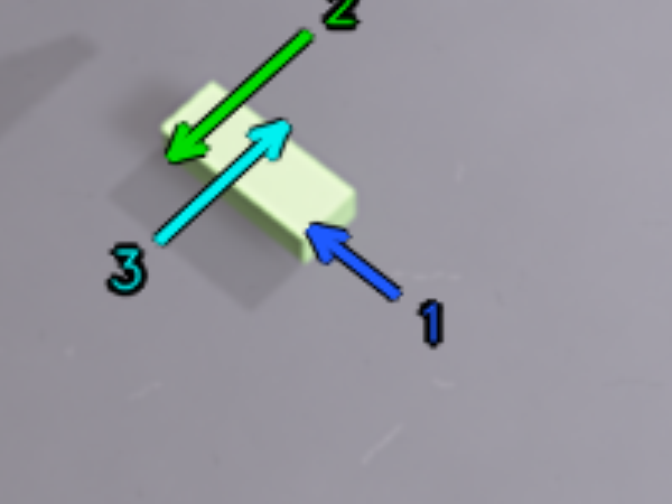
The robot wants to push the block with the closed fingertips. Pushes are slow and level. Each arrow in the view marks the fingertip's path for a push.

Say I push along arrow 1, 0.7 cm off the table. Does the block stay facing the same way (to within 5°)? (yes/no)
yes
